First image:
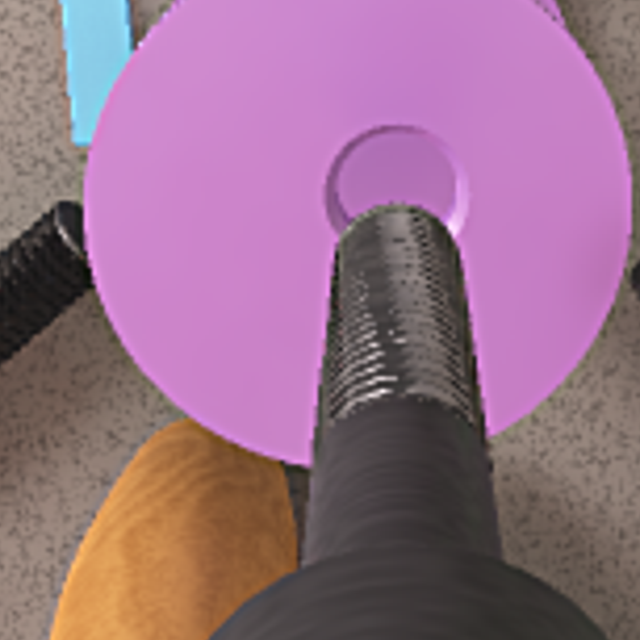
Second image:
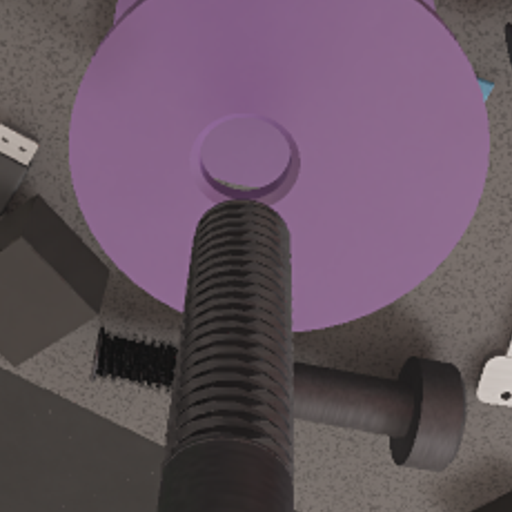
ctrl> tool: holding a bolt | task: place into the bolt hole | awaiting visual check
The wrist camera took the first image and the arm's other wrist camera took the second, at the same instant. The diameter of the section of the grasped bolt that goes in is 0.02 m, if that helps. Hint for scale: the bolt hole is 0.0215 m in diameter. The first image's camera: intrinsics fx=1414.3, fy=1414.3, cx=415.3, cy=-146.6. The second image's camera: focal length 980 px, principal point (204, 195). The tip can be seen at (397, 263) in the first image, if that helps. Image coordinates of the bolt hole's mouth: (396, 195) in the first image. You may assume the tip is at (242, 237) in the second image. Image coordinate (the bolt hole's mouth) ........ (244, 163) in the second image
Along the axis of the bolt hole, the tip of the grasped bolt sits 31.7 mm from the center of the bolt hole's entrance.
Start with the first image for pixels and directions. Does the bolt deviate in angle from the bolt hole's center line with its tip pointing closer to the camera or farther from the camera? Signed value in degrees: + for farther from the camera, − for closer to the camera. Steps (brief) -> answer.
Tip at (397, 263)
50 mm back along its center line: (400, 416)
If it were straight, that would be at (401, 432)
The difference has a component of 16.3 px closer to the camera
At about 8.07 px/mm, that's 16.3 / 8.07 = 2.0 mm
Its rear end leans asin(2.0 / 50) = 2° that way, so its tip points farther from the camera
Final answer: +2

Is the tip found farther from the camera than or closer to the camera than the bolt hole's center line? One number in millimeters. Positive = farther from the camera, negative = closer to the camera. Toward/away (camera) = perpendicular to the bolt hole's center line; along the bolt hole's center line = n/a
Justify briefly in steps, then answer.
The first image: tip at (397, 263), bolt hole at (396, 195)
The second image: tip at (242, 237), bolt hole at (244, 163)
Let g be the gap along the axis, d the offset away from the first image's camera, and s the offset to the right in the first image
s ≈ -0.2 mm
In the first image it looks 10.2 mm out along the axis: 0.34 g + 0.94 d = 10.2
In the second image it looks 15.1 mm out along the axis: 0.46 g - 0.83 d - 0.32 s = 15.1
Solving: g = 31.6 mm, d = -0.6 mm
Final answer: -0.6
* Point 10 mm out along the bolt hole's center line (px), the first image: (397, 216)
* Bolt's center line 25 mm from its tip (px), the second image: (237, 314)
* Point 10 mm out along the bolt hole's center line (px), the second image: (244, 184)
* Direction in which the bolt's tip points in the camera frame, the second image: [0.07, -0.52, 0.85]
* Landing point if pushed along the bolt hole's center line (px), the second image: (244, 166)
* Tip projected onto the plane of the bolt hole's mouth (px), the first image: (395, 191)
